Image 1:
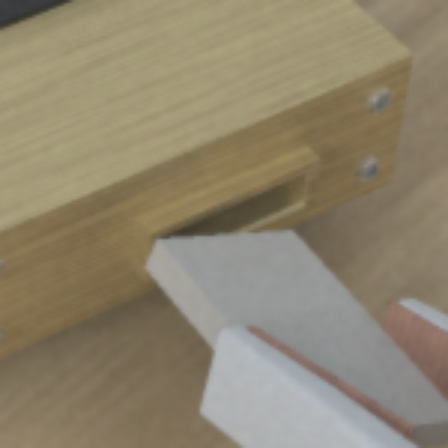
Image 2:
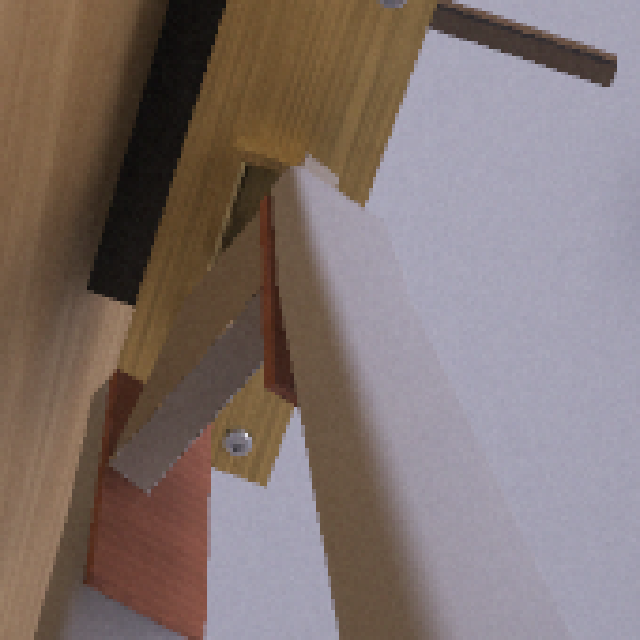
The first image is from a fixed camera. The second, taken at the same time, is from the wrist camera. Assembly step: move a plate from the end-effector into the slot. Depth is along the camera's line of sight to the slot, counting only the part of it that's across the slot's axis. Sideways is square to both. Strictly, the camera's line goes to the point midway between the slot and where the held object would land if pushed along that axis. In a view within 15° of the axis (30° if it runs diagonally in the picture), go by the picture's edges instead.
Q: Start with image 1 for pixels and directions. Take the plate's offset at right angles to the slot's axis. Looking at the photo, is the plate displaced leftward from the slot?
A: Yes
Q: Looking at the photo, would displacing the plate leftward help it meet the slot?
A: No
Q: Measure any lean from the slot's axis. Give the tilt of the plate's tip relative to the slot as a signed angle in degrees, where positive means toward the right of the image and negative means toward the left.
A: +3°
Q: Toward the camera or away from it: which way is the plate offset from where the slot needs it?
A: Toward
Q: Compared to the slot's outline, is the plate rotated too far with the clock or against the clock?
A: with
